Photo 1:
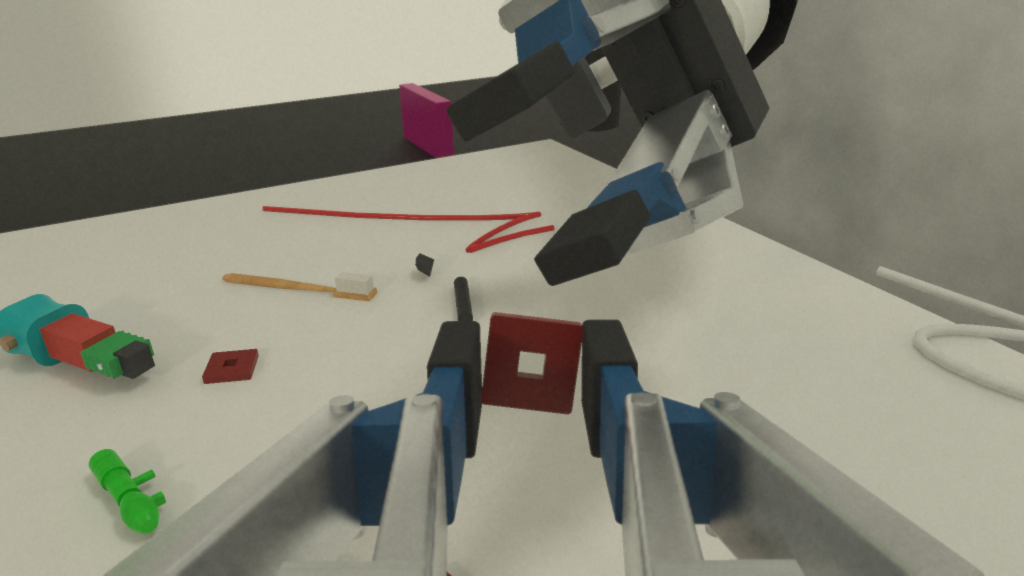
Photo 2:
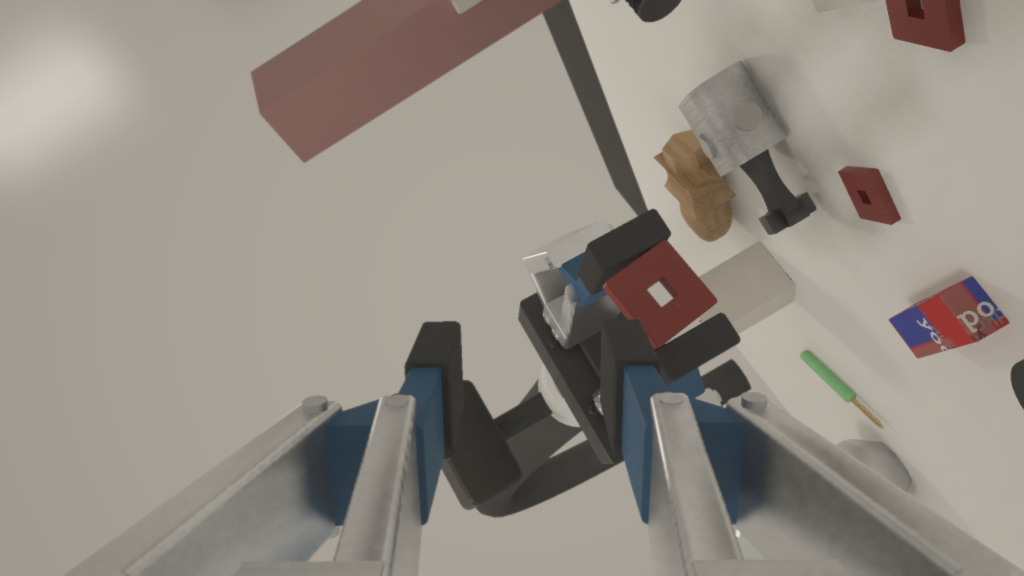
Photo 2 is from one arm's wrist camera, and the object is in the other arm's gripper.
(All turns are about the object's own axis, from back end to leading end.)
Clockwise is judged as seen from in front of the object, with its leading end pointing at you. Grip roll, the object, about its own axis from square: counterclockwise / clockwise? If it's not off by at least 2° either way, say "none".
Counterclockwise
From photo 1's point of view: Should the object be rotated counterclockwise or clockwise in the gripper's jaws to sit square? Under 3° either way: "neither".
Counterclockwise
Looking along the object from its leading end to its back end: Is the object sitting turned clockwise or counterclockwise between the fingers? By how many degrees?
Counterclockwise, 8°
